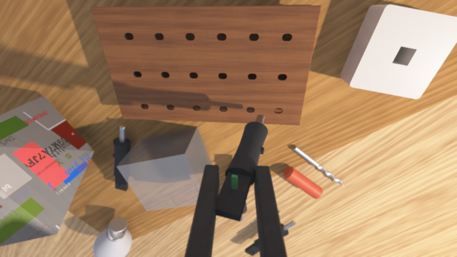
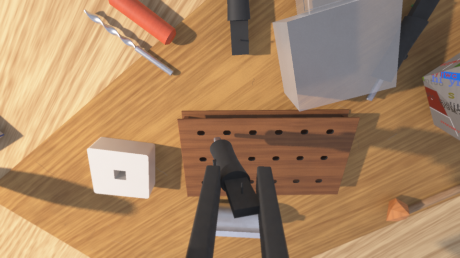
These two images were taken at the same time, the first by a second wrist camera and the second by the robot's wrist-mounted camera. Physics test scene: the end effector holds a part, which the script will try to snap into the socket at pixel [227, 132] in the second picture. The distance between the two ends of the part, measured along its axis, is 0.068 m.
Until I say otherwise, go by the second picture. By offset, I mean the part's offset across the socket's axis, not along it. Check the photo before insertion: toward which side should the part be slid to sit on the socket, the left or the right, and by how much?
The right, 6.2 mm

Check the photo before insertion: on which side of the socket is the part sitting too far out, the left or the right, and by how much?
The left, 6.2 mm

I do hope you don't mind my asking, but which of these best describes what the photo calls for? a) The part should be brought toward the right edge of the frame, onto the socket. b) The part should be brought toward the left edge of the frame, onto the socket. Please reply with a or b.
a

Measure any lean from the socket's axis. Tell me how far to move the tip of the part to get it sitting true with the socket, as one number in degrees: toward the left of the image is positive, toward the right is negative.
-11.4°

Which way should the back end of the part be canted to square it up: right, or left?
It should be canted left.

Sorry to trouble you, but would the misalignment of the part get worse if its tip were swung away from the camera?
Yes

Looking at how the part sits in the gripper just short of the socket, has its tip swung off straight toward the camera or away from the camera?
Its tip has swung 7.1° away from the camera.
